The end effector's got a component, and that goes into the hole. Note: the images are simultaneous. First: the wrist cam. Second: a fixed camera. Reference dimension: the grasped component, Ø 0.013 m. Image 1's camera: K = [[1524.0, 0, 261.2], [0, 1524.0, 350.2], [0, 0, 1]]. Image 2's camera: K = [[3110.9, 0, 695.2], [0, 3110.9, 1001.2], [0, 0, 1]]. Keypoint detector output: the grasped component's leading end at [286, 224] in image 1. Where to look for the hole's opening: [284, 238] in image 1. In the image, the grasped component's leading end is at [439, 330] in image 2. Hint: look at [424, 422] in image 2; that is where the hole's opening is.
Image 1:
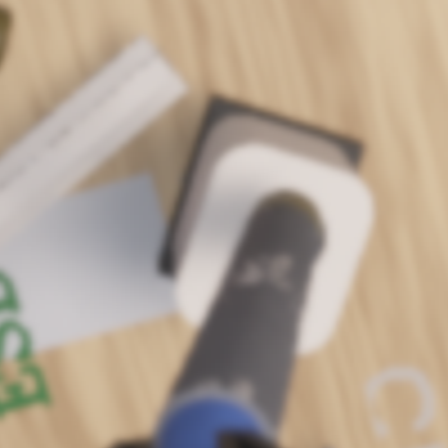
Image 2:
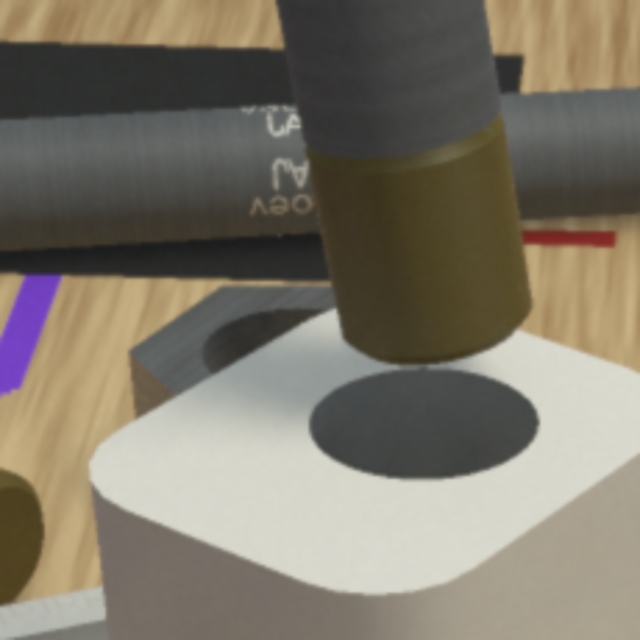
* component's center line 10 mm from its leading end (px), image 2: [413, 188]
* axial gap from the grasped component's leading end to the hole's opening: 5.0 mm
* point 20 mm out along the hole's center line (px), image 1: [295, 265]
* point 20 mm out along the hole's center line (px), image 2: [414, 140]
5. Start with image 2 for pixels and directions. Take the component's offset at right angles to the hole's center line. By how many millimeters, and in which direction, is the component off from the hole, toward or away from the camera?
3.5 mm away from the camera
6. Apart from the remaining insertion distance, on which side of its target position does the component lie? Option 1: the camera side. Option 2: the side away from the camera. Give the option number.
2
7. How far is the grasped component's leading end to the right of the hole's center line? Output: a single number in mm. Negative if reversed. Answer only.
+1.2
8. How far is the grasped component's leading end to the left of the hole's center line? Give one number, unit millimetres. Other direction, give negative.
-1.2
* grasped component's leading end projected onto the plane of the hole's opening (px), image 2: [441, 397]
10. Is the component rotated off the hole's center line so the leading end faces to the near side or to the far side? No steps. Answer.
near side
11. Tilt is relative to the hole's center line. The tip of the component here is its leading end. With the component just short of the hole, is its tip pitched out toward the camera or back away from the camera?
Out toward the camera
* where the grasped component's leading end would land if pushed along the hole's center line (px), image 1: [284, 217]
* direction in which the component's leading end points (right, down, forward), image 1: [0.08, -0.28, 0.96]
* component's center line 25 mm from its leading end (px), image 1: [276, 255]
